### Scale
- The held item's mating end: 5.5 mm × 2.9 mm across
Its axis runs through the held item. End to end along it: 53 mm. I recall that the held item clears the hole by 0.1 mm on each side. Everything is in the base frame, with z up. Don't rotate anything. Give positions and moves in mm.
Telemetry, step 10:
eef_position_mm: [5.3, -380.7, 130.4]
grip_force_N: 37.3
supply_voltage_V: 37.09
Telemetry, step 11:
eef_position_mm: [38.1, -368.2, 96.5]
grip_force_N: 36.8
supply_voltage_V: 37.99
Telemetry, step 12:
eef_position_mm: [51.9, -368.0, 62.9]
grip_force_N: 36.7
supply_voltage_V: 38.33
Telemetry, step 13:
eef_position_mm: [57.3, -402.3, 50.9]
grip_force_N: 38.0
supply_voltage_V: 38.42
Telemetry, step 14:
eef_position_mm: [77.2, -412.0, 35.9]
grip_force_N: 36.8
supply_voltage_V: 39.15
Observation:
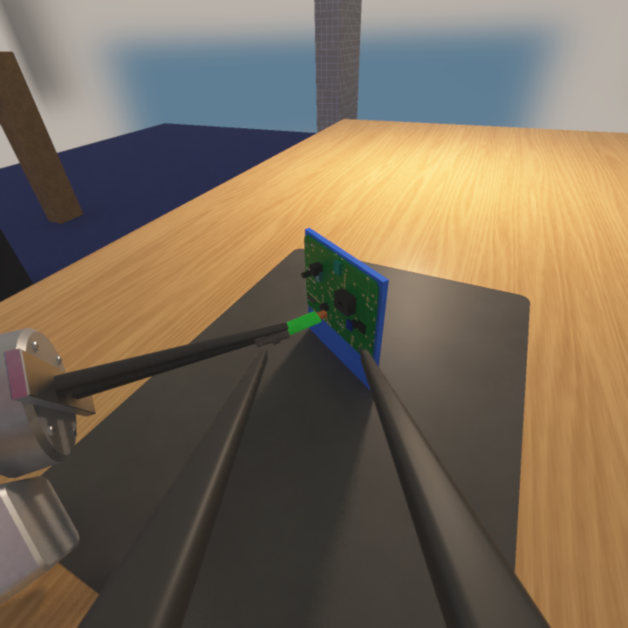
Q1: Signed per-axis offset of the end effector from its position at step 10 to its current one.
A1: [71.9, -31.3, -94.5]
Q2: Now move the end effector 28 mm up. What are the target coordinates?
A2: [77.2, -412.0, 63.9]
